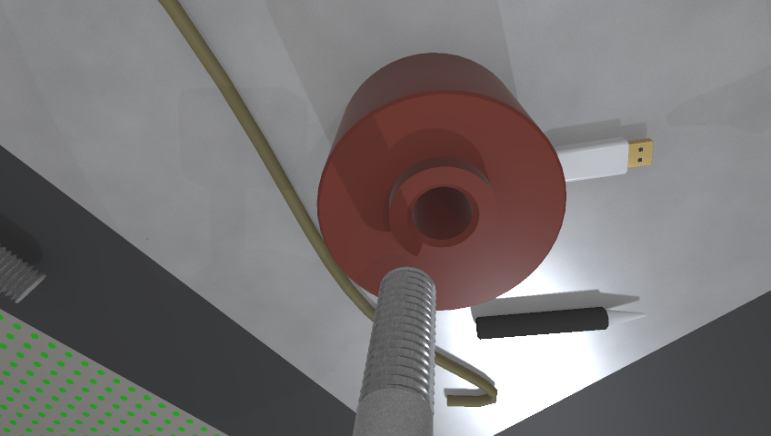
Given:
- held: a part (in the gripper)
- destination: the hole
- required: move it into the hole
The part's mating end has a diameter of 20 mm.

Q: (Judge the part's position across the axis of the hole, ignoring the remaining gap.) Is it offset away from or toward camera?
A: Away
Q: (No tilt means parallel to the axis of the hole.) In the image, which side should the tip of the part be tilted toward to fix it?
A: Left
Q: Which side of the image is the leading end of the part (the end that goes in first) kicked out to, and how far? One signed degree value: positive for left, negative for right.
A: -4°
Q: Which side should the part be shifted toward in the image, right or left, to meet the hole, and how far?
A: Right, 14.0 mm
